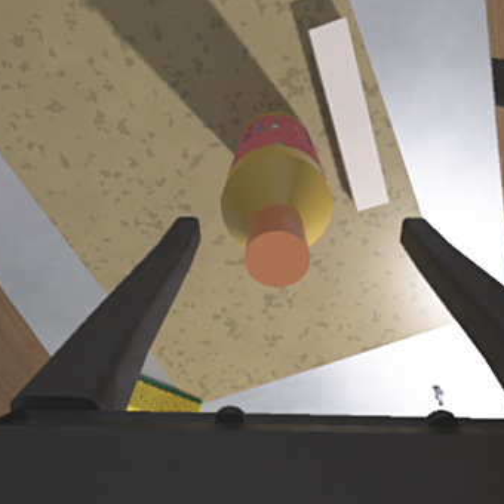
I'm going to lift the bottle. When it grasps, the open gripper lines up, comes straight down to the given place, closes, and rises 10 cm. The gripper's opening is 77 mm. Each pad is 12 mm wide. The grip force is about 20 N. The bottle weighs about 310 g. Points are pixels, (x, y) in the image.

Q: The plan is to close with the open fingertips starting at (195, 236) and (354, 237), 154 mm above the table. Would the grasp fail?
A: No
